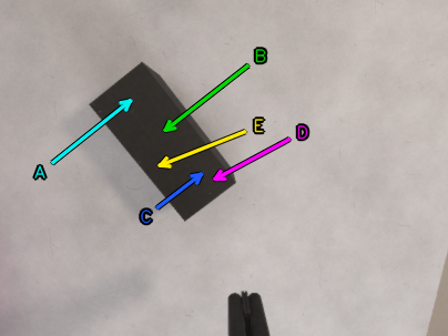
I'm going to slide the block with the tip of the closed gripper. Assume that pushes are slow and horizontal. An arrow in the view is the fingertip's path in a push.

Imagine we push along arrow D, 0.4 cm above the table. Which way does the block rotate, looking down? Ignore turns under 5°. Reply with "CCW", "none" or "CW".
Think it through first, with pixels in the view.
The push goes from (289, 139) to (215, 179).
In the view, it goes mostly left.
The center of mass is at (171, 141). Projected to the push's height, it's at (175, 139).
The push's line passes below the center of mass.
Pushing left, below the center of mass, turns it clockwise.
Answer: CW
